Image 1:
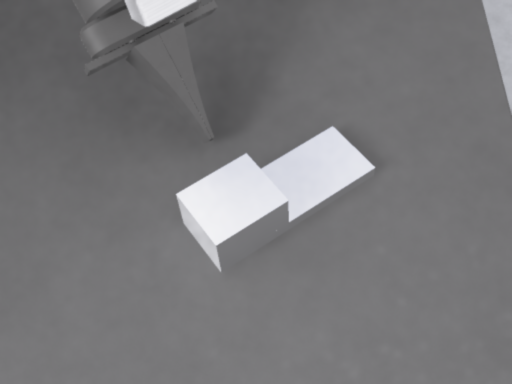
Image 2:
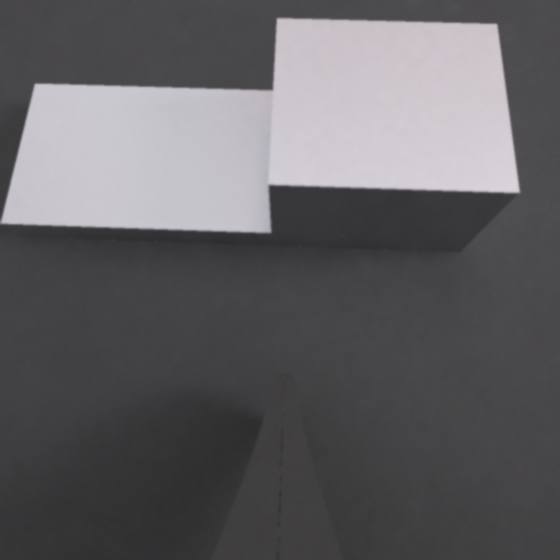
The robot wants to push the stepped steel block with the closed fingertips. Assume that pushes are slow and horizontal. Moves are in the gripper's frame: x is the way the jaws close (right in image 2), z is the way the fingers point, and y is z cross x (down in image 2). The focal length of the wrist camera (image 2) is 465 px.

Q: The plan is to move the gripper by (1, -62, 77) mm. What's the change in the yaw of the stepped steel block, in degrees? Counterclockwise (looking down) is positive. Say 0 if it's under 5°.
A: -28
